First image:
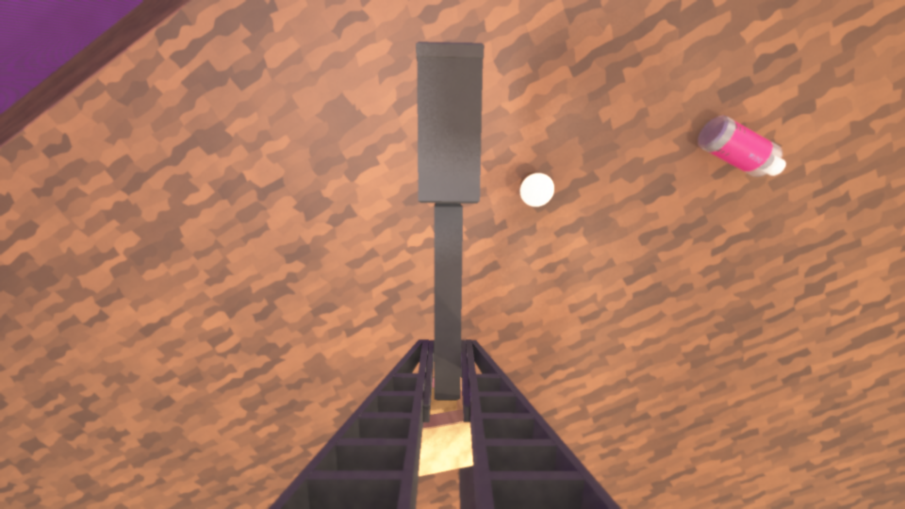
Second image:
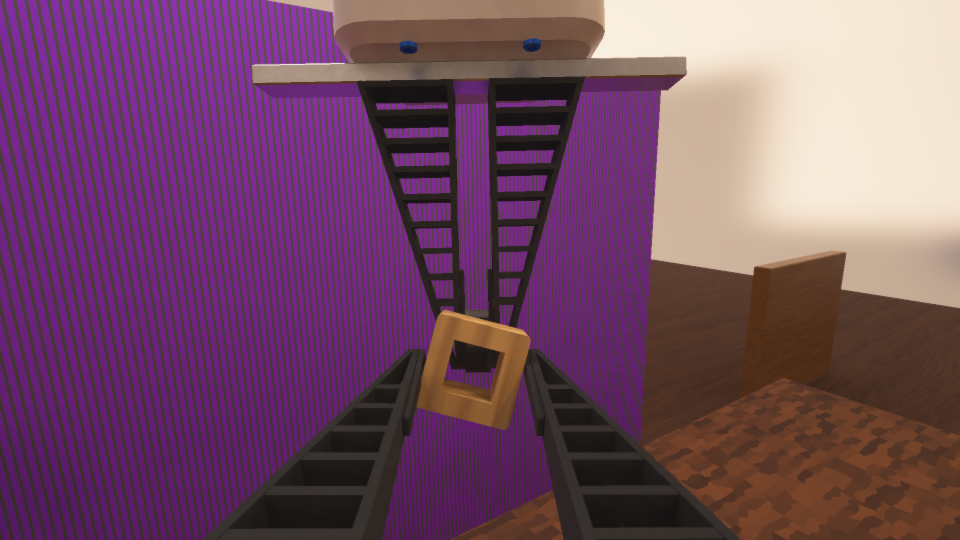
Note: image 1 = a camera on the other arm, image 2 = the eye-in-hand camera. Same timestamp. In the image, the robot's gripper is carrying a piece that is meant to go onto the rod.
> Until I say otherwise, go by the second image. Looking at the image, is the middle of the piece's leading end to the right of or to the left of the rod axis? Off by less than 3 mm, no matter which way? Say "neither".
neither

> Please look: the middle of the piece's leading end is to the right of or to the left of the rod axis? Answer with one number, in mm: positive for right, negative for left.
-1

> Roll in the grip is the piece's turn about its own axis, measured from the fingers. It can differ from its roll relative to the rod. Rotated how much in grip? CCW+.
-14°

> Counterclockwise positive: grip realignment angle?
+14°

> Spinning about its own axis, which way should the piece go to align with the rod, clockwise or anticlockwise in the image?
It should go anticlockwise.

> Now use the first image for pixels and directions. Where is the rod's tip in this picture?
(446, 395)

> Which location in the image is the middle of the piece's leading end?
(441, 398)

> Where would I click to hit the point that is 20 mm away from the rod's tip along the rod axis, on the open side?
(446, 456)

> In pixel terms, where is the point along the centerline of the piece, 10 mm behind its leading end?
(441, 429)

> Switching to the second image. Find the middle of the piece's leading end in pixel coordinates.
(473, 361)

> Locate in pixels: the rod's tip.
(478, 360)

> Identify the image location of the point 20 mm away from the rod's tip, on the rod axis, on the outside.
(479, 376)

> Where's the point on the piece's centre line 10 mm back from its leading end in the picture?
(473, 368)

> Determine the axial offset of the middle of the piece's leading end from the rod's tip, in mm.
1 mm

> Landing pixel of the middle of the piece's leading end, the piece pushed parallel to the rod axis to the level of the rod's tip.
(473, 360)

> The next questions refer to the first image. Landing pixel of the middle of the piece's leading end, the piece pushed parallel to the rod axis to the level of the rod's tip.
(441, 395)
